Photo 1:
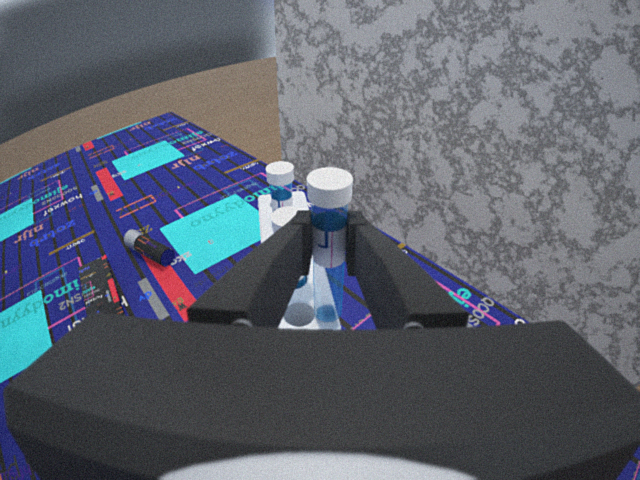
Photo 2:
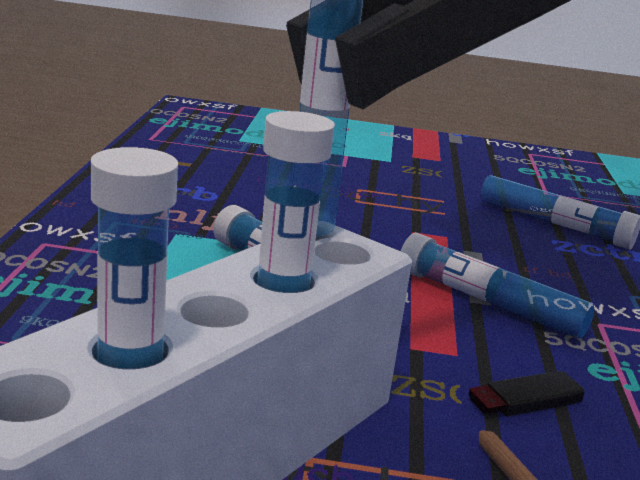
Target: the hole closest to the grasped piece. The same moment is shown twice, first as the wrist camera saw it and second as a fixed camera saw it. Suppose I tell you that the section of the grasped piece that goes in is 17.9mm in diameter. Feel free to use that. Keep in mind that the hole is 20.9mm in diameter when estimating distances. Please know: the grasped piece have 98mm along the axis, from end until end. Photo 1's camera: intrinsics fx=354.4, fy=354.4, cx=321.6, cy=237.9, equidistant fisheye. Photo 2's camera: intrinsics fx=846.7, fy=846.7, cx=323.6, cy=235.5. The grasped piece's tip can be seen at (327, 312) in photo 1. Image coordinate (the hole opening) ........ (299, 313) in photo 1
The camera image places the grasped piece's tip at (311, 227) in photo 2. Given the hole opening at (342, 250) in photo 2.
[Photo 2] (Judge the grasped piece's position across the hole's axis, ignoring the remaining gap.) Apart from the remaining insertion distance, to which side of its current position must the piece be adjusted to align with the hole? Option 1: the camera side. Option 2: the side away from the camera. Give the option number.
1
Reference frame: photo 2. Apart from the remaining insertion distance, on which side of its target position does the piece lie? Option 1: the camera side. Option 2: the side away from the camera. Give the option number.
2
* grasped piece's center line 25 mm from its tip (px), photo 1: (328, 285)
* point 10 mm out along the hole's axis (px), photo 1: (298, 303)
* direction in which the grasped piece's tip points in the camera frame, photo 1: [0.00, 0.78, 0.63]
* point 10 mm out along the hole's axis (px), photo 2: (345, 225)
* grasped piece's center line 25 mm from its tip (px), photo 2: (318, 165)
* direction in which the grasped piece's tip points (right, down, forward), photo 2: [-0.11, 0.91, 0.40]
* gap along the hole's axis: 0.0018 m
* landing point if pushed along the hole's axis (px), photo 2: (310, 231)
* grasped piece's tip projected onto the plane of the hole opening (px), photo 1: (327, 313)
